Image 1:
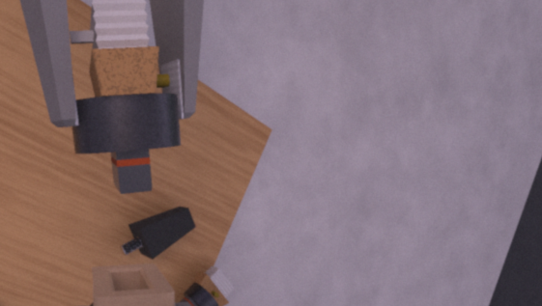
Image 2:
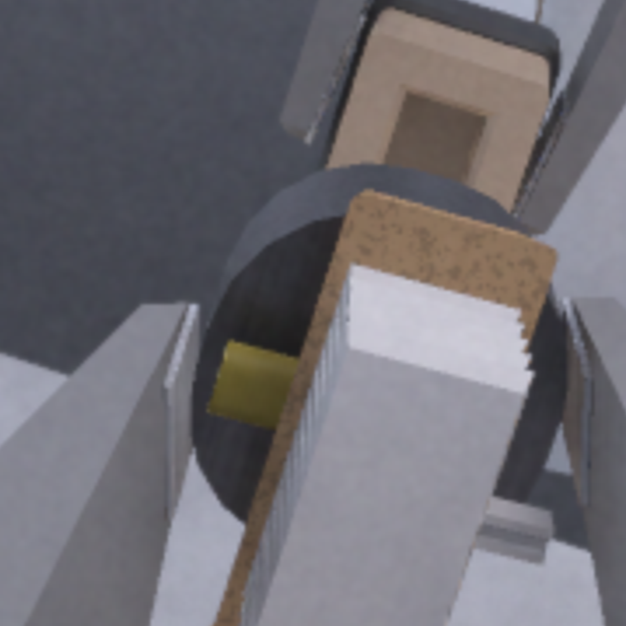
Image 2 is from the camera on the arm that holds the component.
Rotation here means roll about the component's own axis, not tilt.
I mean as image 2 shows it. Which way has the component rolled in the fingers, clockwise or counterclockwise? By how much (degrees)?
17° clockwise
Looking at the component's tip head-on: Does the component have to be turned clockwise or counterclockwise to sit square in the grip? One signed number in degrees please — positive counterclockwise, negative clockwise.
-17
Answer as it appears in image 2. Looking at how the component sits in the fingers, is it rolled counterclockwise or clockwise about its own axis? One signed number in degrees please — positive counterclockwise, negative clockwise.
-17
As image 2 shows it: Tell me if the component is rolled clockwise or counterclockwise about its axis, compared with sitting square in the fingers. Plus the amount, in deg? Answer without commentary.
17° clockwise
